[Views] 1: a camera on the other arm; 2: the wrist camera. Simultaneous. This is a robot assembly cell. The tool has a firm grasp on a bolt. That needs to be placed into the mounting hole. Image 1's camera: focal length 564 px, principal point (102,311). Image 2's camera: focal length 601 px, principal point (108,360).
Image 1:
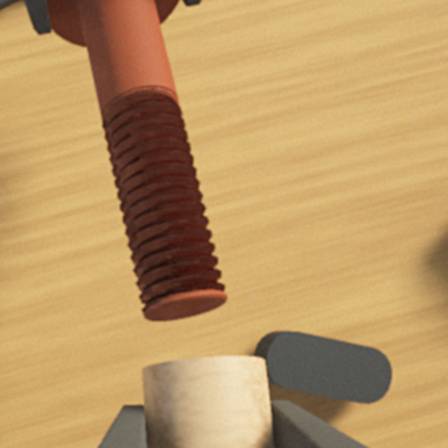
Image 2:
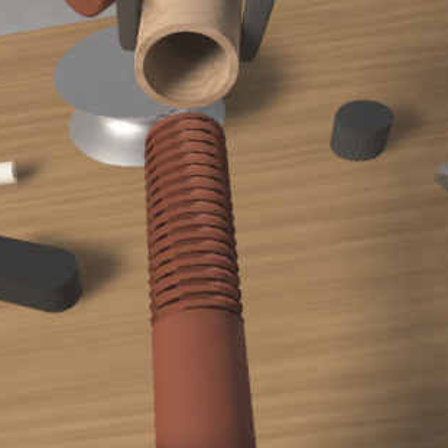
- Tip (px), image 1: (185,310)
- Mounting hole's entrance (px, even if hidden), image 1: (201,366)
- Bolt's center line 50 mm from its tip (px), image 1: (141,115)
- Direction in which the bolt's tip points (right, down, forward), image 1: [0.18, 0.95, -0.24]
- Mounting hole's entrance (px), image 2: (185,69)
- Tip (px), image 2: (184,140)
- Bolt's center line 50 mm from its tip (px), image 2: (197,327)
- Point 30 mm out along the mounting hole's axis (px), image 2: (174,170)
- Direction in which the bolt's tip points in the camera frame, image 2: [-0.01, -0.93, 0.37]
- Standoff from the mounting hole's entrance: 0.014 m
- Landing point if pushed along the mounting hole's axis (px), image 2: (188,97)
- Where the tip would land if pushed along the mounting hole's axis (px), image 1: (191,371)
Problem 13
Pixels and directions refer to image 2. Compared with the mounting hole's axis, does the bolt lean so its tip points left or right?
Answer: Left
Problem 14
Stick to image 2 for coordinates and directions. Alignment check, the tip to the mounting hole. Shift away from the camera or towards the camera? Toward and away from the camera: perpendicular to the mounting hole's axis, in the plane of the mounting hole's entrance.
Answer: Towards
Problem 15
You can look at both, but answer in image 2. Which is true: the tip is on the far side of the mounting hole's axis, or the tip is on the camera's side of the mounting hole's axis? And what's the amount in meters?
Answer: Far side, 0.008 m
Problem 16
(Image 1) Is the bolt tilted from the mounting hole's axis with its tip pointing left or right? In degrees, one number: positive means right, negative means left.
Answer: 8
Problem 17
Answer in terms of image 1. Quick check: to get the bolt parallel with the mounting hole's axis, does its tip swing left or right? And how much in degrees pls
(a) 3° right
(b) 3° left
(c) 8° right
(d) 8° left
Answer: d
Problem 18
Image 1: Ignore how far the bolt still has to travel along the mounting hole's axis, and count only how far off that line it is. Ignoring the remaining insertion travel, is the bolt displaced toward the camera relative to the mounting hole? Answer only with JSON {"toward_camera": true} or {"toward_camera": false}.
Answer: {"toward_camera": false}
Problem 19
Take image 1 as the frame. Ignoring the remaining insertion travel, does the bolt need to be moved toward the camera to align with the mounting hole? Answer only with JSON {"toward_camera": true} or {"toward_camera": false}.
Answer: {"toward_camera": true}
